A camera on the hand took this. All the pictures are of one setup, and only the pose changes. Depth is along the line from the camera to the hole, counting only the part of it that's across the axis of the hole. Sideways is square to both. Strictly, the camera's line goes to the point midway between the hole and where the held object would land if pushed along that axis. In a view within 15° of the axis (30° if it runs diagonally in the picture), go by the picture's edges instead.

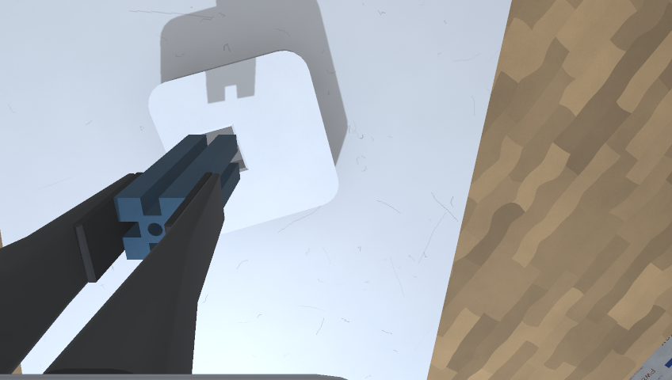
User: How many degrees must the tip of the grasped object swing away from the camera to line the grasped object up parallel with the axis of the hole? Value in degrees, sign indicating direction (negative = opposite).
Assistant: 6.6

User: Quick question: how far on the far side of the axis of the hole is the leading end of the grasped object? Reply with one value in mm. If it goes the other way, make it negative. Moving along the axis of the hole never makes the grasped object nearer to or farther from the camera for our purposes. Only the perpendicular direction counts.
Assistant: -6.0

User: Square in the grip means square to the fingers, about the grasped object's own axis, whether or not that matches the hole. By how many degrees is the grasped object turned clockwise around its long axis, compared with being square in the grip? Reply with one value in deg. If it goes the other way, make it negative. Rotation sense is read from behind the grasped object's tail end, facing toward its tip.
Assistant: 0.0

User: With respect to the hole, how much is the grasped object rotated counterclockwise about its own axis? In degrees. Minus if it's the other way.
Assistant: -14.1
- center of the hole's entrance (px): [216, 153]
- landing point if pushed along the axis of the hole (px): [222, 143]
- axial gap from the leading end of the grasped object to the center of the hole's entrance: 26.1 mm

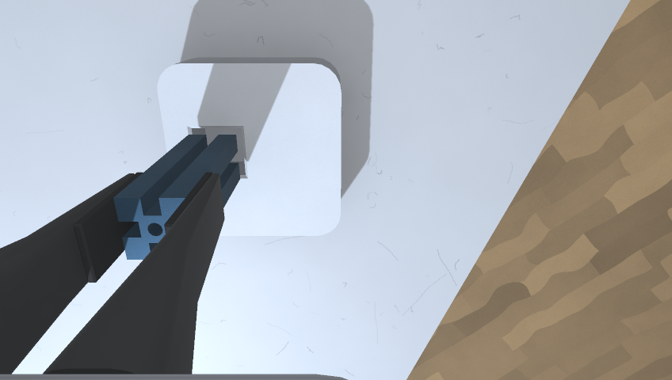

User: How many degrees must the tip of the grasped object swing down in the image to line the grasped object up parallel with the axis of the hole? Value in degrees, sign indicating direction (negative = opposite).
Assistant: 0.0

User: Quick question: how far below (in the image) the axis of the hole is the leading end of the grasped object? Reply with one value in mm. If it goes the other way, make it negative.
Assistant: 0.0

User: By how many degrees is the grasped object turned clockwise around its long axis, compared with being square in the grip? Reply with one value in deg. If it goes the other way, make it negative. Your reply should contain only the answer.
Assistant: 0.0

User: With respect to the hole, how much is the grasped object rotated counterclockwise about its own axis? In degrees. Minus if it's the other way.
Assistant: 0.0
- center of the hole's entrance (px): [218, 152]
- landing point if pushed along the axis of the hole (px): [218, 152]
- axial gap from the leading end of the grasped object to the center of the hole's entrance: 5.8 mm

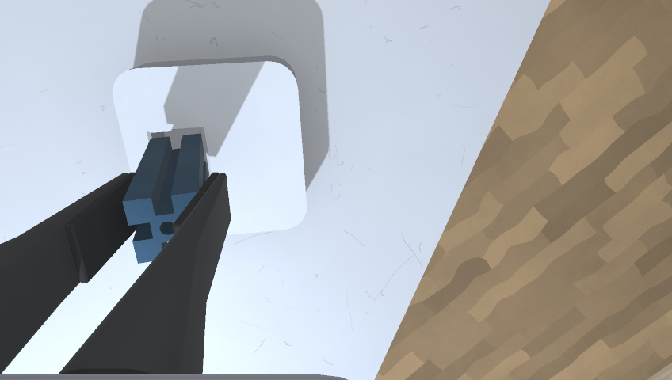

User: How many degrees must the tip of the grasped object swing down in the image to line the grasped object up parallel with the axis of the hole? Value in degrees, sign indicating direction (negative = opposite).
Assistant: 0.0

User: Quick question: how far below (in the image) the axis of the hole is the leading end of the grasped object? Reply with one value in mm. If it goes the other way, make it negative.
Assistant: -1.4

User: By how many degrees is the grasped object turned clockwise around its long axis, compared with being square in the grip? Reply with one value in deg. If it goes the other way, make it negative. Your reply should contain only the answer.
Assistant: -1.8

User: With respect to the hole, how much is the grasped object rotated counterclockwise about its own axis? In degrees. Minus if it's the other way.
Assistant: -0.6
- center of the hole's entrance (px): [180, 155]
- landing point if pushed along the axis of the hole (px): [184, 152]
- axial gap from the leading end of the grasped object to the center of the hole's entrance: 8.4 mm

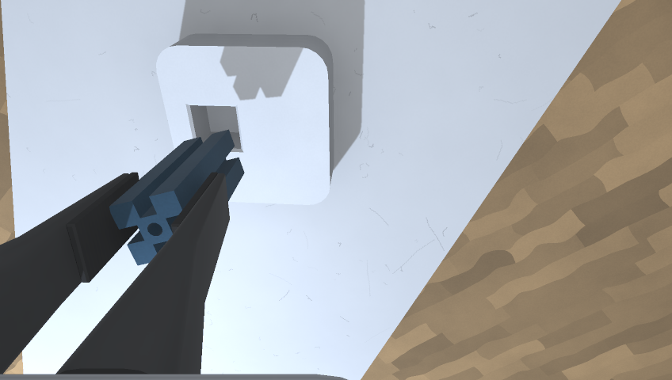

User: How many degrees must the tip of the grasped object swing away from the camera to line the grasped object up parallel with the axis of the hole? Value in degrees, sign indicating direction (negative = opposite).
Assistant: -10.1

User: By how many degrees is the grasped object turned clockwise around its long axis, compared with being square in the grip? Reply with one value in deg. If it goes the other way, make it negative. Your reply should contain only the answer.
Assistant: -14.4

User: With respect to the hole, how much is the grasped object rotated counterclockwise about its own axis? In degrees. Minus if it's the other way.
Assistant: 14.4
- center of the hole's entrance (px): [215, 128]
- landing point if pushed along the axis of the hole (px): [231, 133]
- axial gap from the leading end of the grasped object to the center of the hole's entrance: 23.9 mm

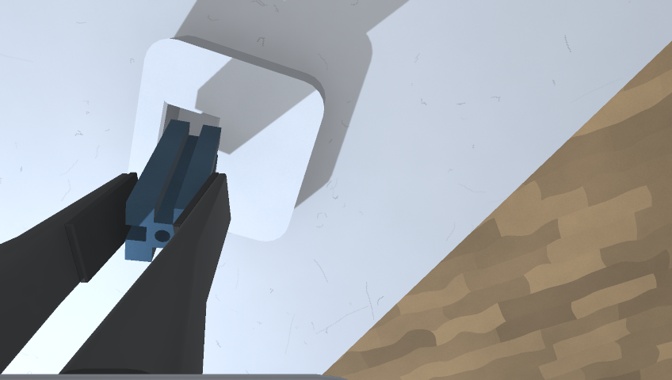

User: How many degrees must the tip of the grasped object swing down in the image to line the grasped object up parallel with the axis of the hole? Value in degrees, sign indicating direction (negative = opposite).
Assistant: 6.9

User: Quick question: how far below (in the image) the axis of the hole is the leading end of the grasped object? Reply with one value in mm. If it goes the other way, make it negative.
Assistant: 2.0

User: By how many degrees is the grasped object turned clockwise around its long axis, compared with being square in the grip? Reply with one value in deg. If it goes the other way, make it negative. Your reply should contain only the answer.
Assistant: 13.9

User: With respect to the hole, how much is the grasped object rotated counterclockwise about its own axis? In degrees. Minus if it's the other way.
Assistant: 4.6
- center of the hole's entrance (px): [187, 135]
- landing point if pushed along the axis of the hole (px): [200, 139]
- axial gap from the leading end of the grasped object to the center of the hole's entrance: 8.5 mm

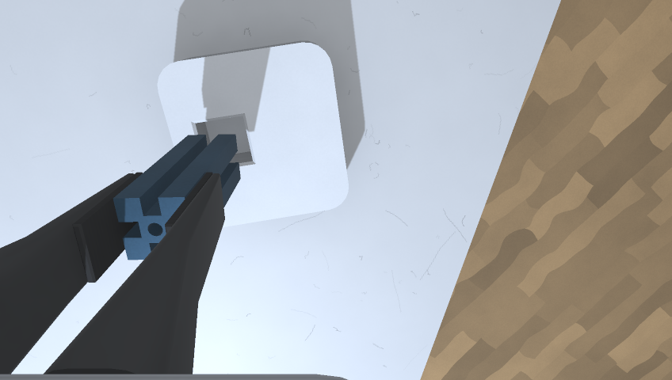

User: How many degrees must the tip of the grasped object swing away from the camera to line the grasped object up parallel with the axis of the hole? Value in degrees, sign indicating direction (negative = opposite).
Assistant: 4.3

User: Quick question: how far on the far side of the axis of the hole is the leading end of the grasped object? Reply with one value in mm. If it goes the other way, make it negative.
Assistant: 2.8

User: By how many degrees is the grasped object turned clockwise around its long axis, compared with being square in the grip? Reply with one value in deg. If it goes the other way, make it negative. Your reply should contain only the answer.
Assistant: -1.1

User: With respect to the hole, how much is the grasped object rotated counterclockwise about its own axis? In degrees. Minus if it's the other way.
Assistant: -6.7
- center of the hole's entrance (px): [224, 143]
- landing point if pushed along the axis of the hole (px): [220, 147]
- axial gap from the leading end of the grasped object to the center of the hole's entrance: 14.8 mm
